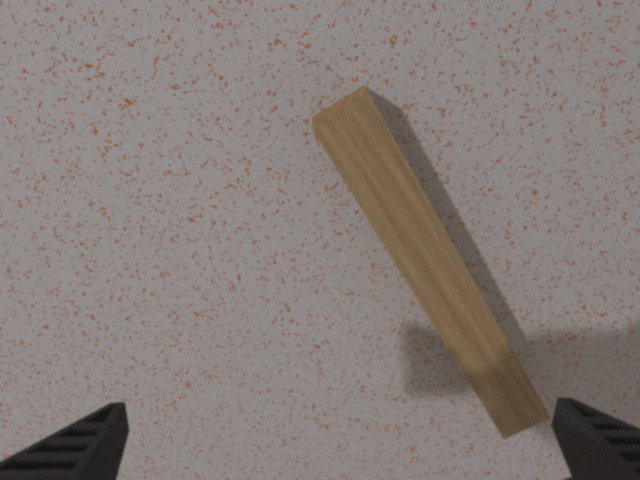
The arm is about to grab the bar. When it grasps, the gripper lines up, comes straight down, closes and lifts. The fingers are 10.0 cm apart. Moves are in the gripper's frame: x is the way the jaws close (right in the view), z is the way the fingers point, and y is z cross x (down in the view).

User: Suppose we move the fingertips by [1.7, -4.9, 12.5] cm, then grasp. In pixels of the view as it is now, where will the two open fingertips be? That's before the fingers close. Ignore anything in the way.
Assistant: [242, 98] and [494, 99]

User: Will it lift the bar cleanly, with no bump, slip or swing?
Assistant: No

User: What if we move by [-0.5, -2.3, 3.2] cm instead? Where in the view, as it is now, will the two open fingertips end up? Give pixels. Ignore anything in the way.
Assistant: [130, 263] and [502, 262]

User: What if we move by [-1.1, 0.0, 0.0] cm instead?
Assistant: [80, 416] and [508, 411]

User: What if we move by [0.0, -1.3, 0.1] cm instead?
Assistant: [121, 368] and [561, 364]
